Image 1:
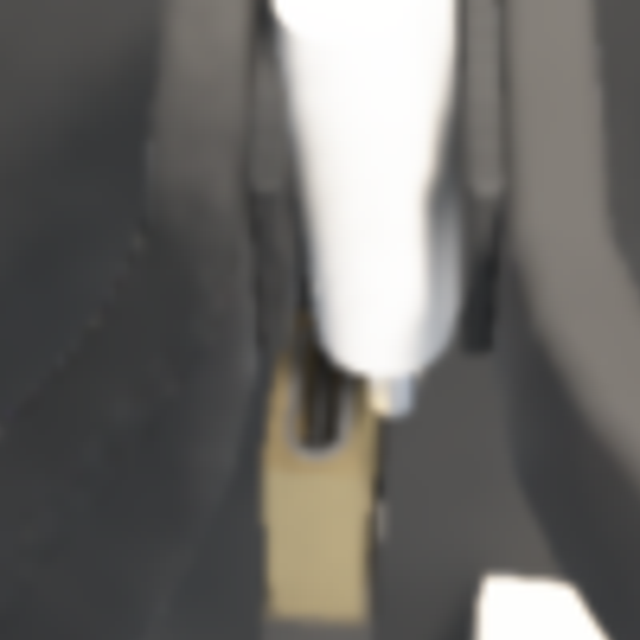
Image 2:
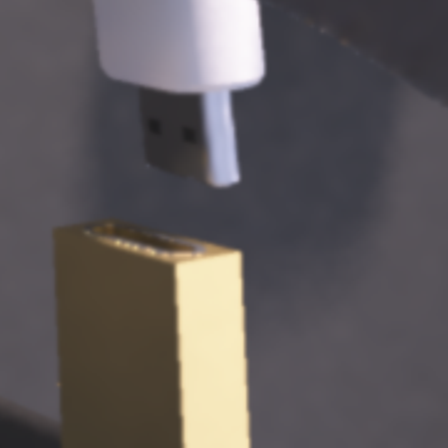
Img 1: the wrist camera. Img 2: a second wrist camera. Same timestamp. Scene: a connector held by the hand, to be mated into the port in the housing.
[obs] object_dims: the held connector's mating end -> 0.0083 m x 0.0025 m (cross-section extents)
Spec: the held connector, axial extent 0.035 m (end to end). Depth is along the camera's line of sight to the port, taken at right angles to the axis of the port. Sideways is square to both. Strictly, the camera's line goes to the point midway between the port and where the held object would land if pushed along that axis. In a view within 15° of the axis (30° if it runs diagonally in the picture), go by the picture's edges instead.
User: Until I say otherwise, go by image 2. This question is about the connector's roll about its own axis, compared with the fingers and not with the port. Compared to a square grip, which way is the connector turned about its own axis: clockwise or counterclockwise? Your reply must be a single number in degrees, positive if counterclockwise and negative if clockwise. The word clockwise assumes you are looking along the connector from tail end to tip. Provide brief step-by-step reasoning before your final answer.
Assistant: Across its tip, its midline runs from x=176, y=177 to x=205, y=171
Square in the fingers, that would run from x=179, y=177 to x=203, y=170
So it's rolled about 12° clockwise
Answer: -12

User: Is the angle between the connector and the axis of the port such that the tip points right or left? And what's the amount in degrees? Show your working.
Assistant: Tip at x=191, y=174
10 mm back along its center line: x=176, y=35
If it were straight, that would be at x=184, y=33
The difference has a component of 8.9 px left
At about 15.01 px/mm, that's 8.9 / 15.01 = 0.6 mm
Its tail end leans asin(0.6 / 10) = 3° that way, so its tip points right
Answer: Right, 3°

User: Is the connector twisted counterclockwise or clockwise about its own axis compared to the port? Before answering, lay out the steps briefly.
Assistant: Across its tip, its midline runs from x=176, y=177 to x=205, y=171
Matched to the port, that would run from x=178, y=177 to x=204, y=170
So it's rolled about 8° clockwise
Answer: Clockwise

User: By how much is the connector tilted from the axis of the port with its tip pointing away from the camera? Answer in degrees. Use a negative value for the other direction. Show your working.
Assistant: Tip at x=191, y=174
10 mm back along its center line: x=176, y=35
If it were straight, that would be at x=184, y=33
The difference has a component of 1.0 px toward the camera
At about 1.75 px/mm, that's 1.0 / 1.75 = 0.6 mm
Its tail end leans asin(0.6 / 10) = 3° that way, so its tip points away from the camera
Answer: 3

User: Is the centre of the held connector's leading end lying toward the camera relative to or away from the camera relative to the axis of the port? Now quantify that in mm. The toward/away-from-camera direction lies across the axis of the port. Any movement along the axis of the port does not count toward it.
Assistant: Away, 3.7 mm

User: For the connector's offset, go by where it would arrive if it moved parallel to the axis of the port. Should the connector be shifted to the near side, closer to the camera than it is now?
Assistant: Yes
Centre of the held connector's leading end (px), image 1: x=404, y=358
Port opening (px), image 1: x=321, y=391
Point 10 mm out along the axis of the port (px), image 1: x=319, y=295
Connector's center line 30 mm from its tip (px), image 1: x=365, y=19
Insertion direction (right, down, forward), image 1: [0.01, 0.67, 0.74]
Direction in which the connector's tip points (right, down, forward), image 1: [0.09, 0.68, 0.73]
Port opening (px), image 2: x=142, y=239
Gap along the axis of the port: 4.0 mm
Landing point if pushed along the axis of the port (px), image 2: x=193, y=229
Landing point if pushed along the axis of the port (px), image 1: x=403, y=395

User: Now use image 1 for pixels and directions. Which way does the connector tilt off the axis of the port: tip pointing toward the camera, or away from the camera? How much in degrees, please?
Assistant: Toward, 1°

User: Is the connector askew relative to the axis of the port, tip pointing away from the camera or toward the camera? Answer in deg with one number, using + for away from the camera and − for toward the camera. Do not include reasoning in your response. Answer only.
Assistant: -1
